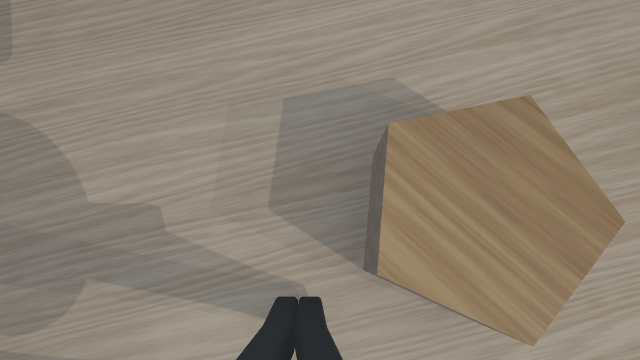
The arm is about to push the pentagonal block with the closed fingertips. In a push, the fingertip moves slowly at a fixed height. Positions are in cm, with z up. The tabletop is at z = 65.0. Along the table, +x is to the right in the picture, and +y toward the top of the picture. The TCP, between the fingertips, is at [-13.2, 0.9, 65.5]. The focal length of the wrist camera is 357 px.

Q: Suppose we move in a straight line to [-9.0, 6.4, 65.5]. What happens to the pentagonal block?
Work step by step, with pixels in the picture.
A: The push goes from [298, 311] to [395, 176].
In the picture, it goes mostly up.
The center of mass is at [466, 214]. Projected to the push's height, it's at [452, 218].
The push's line passes left of the center of mass.
Pushing up, left of the center of mass, turns it clockwise.
Answer: It slides, and turns clockwise by about 30° (seen from above).

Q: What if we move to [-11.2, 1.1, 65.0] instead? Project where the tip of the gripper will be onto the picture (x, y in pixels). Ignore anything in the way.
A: [345, 304]

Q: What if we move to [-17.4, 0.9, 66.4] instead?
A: [185, 315]
